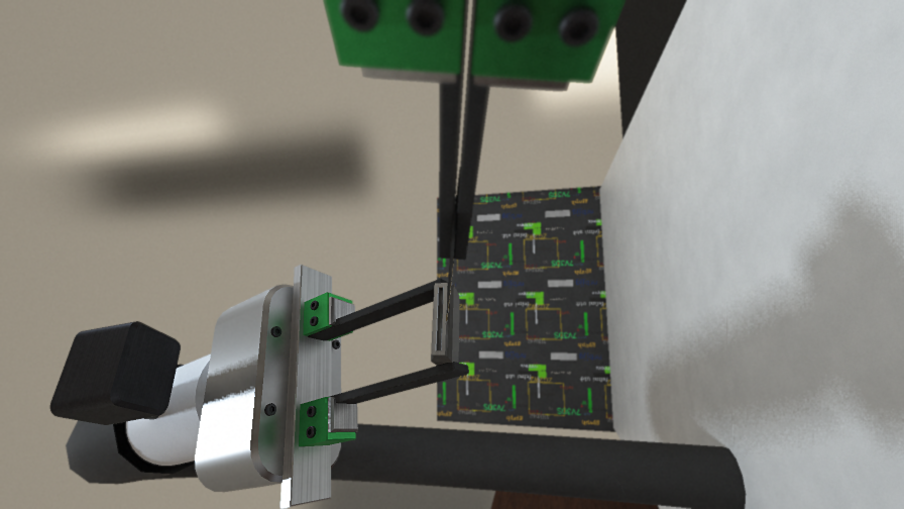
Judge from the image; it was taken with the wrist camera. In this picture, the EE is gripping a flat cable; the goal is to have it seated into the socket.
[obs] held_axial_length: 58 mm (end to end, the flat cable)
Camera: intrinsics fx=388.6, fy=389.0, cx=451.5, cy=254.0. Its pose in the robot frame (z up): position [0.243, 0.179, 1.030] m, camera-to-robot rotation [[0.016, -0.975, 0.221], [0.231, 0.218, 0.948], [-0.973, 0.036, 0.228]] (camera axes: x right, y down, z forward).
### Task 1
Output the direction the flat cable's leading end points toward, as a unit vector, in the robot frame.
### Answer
[-0.27, 0.93, 0.25]
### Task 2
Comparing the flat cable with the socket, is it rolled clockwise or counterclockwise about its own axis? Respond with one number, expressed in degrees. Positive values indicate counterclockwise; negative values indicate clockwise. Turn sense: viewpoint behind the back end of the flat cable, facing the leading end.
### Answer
-4
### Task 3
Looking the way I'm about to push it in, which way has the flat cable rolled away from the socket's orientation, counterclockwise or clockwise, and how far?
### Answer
Clockwise, 4°.
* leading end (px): [449, 295]
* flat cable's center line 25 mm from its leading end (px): [451, 264]
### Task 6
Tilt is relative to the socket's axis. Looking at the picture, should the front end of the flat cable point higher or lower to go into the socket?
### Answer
higher
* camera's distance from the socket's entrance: 14.2 cm
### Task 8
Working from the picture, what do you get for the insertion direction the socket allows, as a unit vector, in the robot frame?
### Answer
[-0.17, 0.98, 0.07]
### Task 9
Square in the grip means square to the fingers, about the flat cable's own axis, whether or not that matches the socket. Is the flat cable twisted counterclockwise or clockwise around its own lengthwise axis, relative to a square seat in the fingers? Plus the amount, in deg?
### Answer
2° clockwise
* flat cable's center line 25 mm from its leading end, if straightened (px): [436, 272]
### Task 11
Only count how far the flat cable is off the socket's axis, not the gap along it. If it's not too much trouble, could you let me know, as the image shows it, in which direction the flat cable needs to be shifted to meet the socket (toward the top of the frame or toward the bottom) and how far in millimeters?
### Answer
Toward the bottom of the frame, 7.6 mm
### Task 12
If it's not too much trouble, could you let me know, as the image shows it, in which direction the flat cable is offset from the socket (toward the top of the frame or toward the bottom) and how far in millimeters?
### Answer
Toward the top of the frame, 7.6 mm
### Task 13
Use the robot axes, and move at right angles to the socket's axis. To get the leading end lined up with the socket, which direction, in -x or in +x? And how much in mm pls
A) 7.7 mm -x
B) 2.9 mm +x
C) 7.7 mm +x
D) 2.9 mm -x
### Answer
A
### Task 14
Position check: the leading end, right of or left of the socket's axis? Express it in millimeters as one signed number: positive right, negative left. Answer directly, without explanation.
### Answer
3.8
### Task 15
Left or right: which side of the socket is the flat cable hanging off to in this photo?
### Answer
right
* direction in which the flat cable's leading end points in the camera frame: [-0.03, 0.47, 0.88]
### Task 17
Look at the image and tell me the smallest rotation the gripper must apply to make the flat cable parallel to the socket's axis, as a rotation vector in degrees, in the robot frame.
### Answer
[-10, -1, -6]
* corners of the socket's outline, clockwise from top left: [438, 287], [442, 287], [440, 350], [436, 350]
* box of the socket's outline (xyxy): [436, 287, 442, 350]
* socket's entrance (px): [439, 317]
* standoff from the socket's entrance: 1.3 mm
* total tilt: 12°
